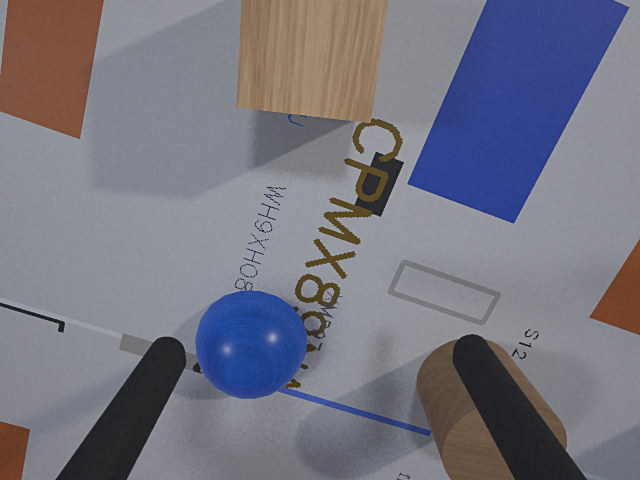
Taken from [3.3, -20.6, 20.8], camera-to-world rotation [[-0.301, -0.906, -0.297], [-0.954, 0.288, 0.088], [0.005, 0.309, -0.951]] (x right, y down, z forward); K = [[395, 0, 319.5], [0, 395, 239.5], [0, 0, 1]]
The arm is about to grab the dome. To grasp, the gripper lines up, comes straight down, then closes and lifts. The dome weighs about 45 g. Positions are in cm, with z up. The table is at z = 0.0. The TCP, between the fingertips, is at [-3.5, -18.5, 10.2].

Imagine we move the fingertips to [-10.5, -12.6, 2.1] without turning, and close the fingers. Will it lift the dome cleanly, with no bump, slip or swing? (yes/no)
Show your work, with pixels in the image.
Open fingertips: [186, 398] and [329, 397]
Their height above the table: 2.1 cm
Way in: clear.
The fingers overlap it by 0.7 cm from their tips.
They meet a corner or a slope.
That's too steep for friction to hold.
Answer: no
